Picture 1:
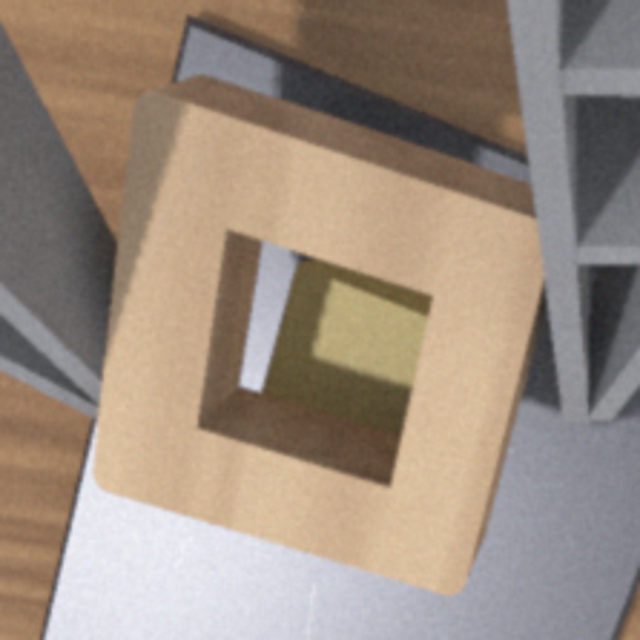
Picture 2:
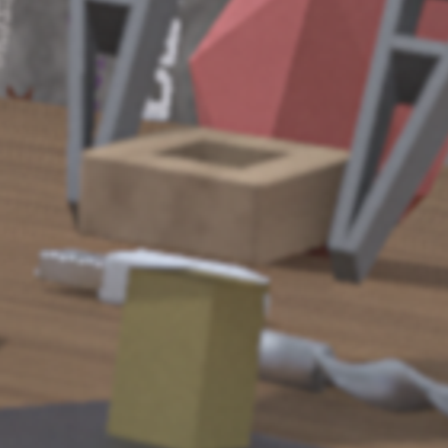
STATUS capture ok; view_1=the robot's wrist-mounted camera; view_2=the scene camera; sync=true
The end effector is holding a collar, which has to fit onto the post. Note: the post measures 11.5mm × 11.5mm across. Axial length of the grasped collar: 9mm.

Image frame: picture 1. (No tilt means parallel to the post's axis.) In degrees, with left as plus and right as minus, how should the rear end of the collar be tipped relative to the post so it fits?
-2.5°

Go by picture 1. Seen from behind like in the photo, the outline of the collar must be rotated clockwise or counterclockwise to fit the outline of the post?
clockwise

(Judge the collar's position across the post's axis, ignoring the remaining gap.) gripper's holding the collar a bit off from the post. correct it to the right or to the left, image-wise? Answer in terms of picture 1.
to the left

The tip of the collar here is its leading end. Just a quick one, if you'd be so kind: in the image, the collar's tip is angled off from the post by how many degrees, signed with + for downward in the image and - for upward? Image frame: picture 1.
-8.3°

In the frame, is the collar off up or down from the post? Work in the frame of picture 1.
up

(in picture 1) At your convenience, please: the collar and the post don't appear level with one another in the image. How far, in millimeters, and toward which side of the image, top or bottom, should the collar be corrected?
Toward the bottom, 4 mm

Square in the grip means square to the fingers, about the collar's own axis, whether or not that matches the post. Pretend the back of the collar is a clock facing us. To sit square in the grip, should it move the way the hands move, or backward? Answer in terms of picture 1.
It should move backward, 16.4°.

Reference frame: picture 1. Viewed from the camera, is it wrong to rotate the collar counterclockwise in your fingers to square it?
No

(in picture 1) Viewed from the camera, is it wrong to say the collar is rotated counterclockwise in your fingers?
Yes
